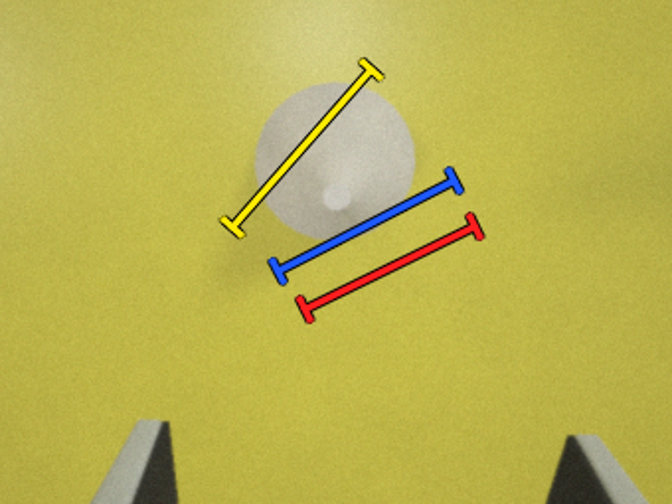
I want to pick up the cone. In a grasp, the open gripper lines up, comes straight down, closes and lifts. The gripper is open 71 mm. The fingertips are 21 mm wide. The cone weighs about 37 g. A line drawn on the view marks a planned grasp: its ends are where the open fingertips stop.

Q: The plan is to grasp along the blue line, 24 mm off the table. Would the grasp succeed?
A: No.
